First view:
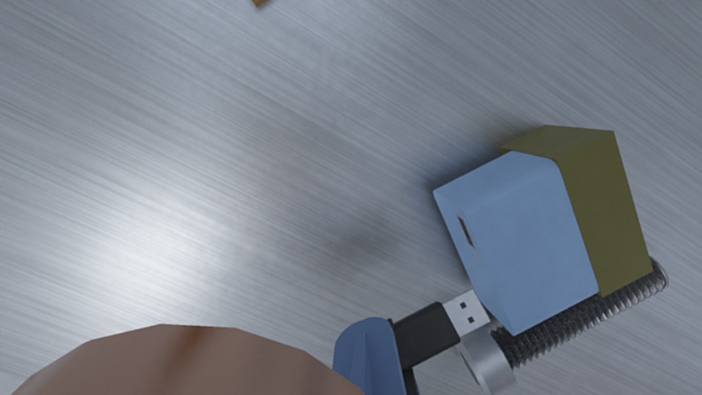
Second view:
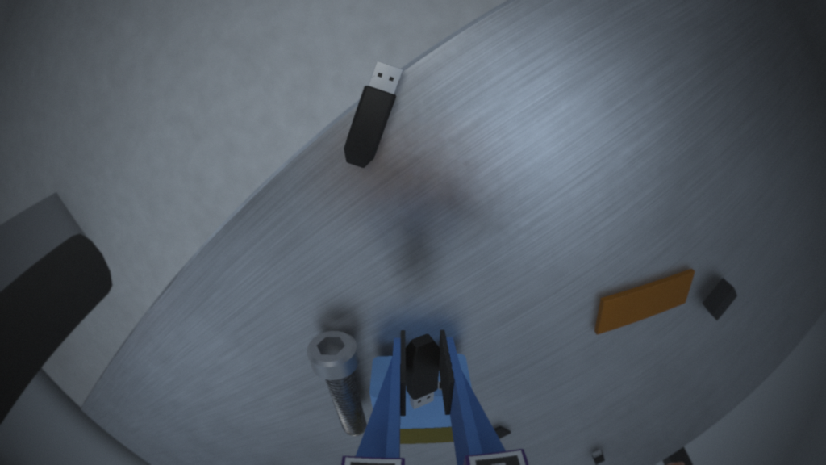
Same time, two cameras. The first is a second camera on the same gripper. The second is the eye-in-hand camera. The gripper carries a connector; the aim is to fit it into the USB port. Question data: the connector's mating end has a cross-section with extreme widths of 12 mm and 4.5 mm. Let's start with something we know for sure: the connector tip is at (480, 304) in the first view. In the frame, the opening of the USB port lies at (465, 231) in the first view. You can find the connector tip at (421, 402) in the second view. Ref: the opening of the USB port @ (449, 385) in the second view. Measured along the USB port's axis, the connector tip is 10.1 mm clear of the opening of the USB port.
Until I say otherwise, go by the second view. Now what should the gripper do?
Turn the connector 27° clockwise, as seen from its back end. Shift the connector 15.0 mm to the right and 20.7 mm further from the camera. Then guide it straight in.
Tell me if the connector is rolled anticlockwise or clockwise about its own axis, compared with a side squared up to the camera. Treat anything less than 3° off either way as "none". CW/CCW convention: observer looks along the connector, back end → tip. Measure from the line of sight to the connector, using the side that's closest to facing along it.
Anticlockwise
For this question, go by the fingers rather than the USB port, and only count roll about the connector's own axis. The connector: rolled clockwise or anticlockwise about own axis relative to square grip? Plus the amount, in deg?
27° anticlockwise
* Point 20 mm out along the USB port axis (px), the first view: (418, 256)
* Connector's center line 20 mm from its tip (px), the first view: (428, 331)
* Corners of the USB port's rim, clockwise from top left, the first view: (457, 215), (462, 219), (474, 248), (468, 243)
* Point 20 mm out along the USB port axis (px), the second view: (451, 363)
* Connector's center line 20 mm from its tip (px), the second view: (422, 380)
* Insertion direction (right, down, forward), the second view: [0.03, 0.90, 0.43]
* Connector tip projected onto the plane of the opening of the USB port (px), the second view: (421, 412)
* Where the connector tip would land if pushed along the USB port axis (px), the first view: (506, 290)
